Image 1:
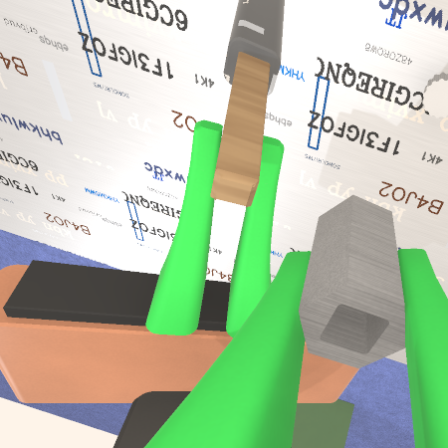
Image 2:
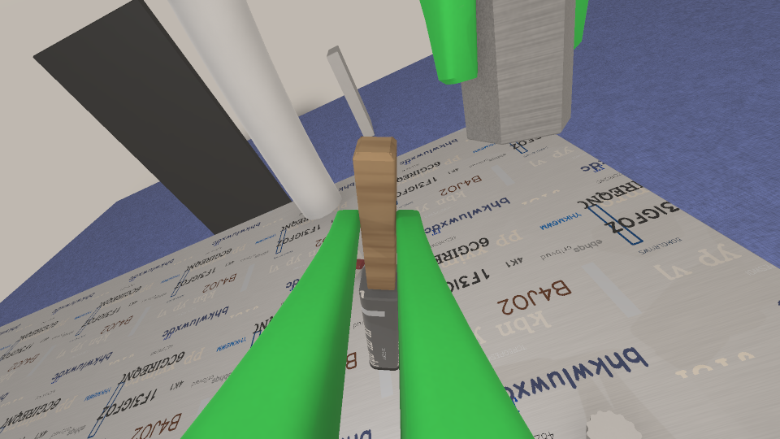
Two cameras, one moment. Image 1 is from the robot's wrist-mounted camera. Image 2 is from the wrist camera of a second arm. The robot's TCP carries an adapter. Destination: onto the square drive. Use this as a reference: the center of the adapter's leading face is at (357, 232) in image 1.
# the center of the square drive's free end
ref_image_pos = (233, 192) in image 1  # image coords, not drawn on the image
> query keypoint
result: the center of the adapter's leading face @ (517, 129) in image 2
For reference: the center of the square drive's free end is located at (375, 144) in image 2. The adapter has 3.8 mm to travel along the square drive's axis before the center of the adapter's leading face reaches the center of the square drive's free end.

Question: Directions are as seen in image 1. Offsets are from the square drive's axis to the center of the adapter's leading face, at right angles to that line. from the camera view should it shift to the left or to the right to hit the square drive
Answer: to the left

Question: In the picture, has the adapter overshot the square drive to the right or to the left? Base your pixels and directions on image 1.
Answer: It has overshot to the right.

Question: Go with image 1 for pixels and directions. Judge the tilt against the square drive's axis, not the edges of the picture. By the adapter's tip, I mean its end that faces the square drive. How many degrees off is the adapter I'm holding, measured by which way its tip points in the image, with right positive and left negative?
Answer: 8°

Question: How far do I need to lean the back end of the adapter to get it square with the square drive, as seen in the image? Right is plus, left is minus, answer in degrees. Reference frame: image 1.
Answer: 8°

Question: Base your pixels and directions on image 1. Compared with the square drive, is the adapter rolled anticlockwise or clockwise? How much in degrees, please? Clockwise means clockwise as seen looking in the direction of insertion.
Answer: 0°

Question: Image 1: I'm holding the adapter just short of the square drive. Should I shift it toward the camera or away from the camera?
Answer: I should shift it toward the camera.

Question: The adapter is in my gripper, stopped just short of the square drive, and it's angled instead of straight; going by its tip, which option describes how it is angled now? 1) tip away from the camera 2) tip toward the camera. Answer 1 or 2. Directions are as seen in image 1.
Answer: 1
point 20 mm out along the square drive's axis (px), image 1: (223, 264)
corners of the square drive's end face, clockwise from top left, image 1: (218, 175), (254, 185), (247, 208), (213, 199)
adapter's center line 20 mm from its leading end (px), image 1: (355, 279)
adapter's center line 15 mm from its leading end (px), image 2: (514, 51)
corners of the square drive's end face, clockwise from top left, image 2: (360, 135), (393, 136), (391, 154), (355, 153)
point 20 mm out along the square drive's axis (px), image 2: (370, 45)
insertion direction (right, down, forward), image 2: [0.01, 0.71, 0.70]
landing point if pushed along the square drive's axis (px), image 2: (512, 145)
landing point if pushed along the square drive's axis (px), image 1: (355, 221)

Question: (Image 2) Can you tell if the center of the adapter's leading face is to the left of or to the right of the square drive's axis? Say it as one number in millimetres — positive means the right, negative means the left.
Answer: 30.5

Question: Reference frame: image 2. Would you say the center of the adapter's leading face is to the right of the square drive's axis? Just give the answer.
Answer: yes
